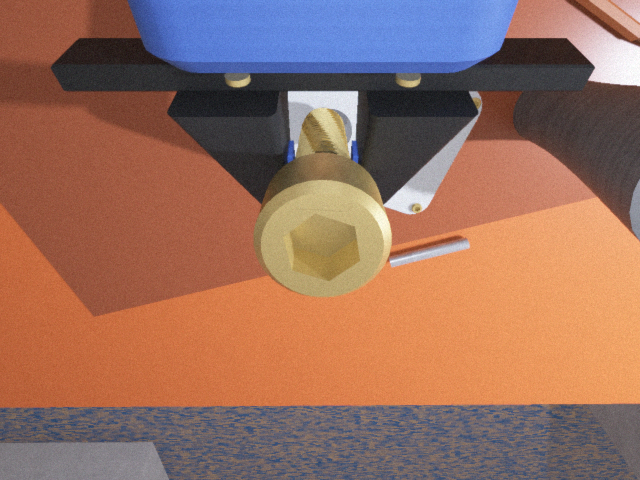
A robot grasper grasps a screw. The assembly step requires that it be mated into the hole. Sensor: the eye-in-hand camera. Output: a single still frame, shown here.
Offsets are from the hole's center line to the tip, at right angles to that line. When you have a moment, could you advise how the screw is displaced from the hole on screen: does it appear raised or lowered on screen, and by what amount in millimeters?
Raised, 2.9 mm
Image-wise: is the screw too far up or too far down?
Too far up
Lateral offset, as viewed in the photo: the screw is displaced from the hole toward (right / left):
Left
